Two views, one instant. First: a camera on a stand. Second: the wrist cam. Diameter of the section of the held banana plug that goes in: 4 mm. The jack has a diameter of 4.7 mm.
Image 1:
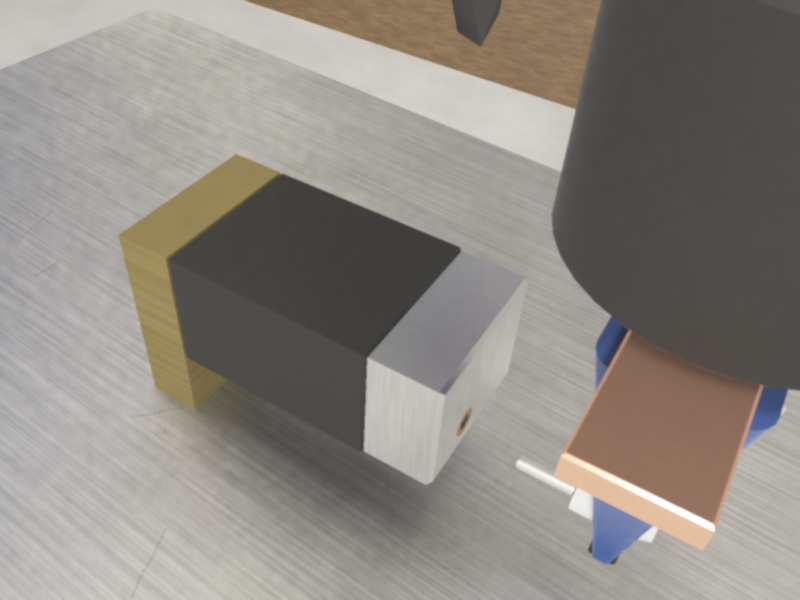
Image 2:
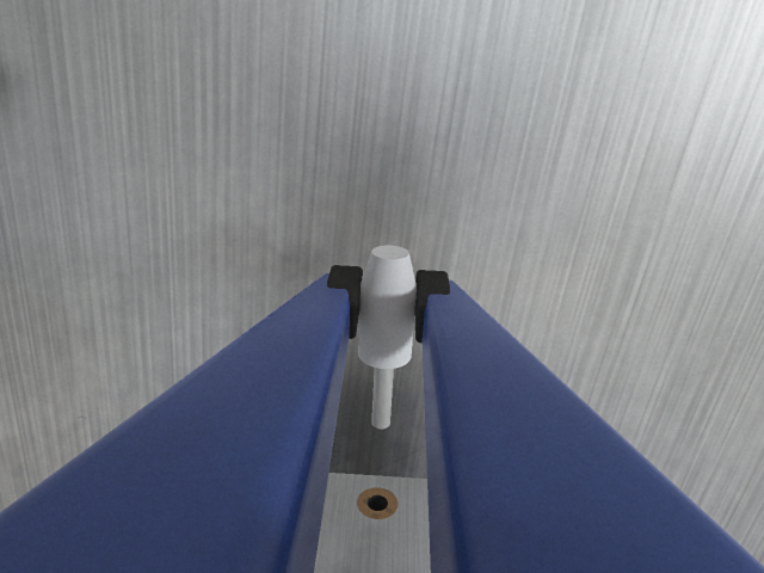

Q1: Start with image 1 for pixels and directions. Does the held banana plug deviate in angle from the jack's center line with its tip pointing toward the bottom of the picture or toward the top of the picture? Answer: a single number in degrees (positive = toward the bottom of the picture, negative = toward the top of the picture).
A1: 0
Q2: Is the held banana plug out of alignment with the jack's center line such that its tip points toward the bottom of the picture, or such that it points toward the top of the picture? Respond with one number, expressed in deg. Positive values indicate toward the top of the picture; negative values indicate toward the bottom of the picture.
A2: 0
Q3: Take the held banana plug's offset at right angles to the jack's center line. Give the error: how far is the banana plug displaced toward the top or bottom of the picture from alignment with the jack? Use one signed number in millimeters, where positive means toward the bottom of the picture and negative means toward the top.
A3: +2.9 mm
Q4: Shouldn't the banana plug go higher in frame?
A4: Yes
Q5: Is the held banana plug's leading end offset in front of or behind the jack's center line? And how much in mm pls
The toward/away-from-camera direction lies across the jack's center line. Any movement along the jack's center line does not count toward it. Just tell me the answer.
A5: Behind, 4.5 mm
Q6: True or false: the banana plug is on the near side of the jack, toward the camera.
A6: False
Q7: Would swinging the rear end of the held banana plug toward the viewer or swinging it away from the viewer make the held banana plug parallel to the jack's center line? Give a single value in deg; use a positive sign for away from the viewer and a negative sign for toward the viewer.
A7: 0
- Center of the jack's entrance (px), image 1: [464, 422]
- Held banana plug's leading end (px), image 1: [516, 460]
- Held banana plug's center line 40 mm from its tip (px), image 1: [655, 529]
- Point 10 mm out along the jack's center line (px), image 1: [496, 437]
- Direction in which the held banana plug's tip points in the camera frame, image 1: [-0.86, -0.39, 0.34]
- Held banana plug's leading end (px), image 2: [380, 425]
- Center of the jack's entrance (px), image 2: [377, 503]
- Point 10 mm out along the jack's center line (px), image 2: [379, 468]
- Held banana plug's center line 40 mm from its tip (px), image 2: [390, 253]
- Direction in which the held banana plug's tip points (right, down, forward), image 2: [-0.05, 0.90, 0.42]
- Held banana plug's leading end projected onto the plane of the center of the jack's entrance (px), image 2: [377, 485]
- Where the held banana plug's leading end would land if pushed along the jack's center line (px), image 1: [462, 432]
